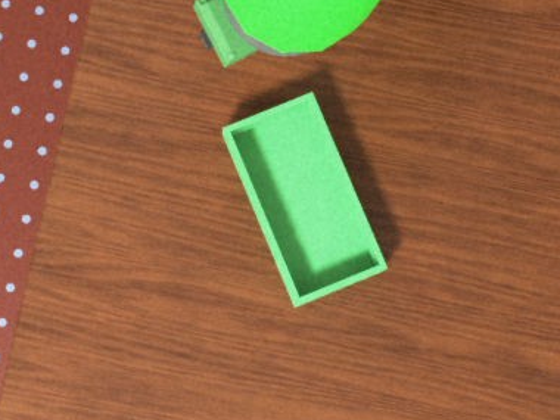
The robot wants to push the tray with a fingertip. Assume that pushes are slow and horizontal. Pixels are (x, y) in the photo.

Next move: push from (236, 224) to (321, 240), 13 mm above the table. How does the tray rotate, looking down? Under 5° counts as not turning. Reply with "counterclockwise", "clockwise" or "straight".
counterclockwise
